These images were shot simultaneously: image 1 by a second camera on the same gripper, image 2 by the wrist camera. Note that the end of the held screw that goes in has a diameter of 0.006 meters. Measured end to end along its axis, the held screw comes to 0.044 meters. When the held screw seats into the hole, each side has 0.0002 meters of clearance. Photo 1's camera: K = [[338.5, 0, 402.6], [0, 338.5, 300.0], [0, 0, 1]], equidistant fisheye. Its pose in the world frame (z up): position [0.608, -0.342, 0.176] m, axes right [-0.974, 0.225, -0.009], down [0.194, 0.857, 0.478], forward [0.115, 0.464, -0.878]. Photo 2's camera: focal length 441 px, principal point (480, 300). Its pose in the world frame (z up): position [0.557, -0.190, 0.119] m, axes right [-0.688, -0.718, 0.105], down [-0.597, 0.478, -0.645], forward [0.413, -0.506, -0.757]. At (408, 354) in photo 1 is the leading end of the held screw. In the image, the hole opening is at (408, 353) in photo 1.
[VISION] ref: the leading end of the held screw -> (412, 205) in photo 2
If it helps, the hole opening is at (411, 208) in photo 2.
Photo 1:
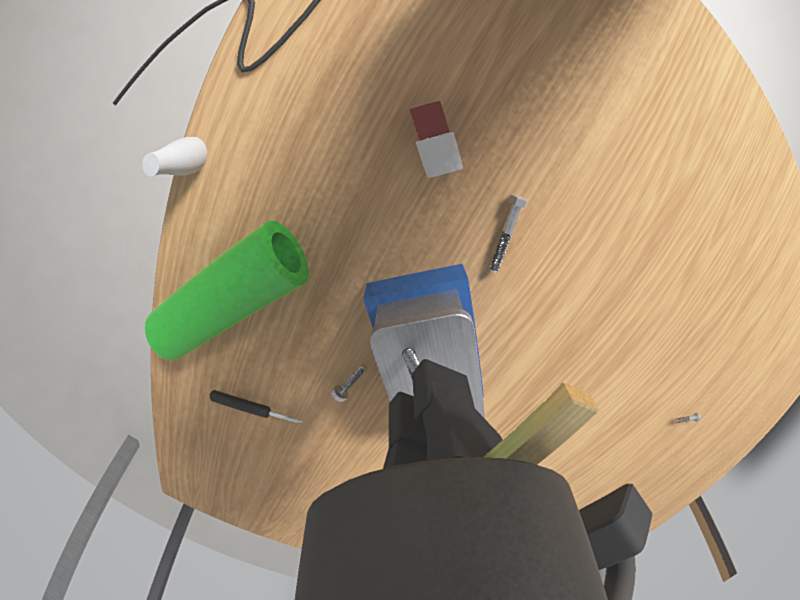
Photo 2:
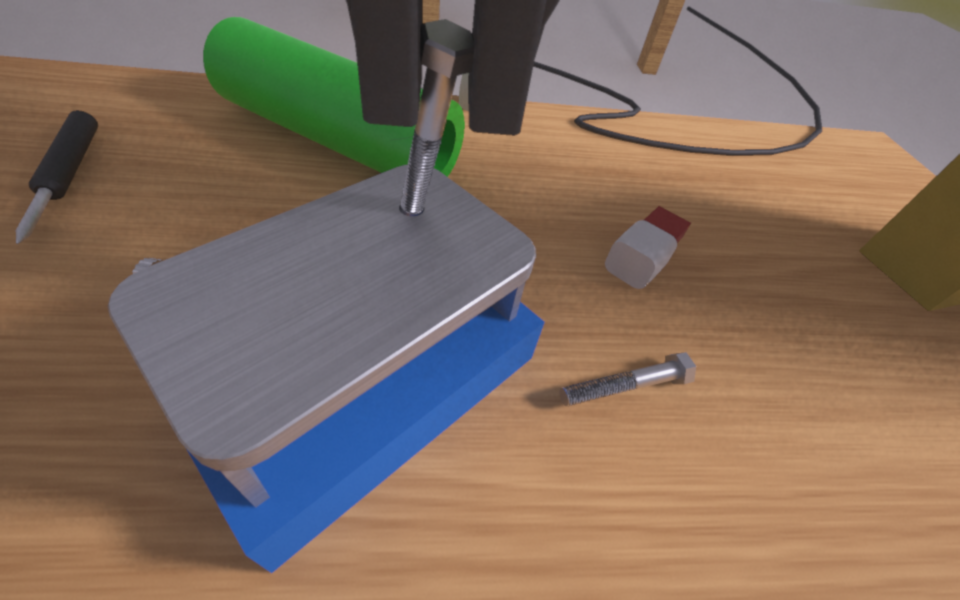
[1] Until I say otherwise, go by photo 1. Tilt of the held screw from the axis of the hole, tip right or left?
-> left

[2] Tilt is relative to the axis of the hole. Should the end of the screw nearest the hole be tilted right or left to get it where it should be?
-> right

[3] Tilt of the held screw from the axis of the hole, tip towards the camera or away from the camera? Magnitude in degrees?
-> 4 degrees away

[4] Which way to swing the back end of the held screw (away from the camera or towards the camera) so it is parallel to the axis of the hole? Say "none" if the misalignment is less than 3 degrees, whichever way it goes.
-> away
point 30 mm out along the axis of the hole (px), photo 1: (409, 397)
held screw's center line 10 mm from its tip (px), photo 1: (413, 366)
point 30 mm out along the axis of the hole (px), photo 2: (410, 89)
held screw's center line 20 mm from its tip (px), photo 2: (426, 143)
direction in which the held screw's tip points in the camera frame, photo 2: [-0.28, 0.50, 0.82]
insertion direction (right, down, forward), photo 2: [-0.11, 0.64, 0.76]
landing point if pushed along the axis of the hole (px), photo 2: (412, 208)
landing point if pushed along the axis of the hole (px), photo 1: (408, 353)
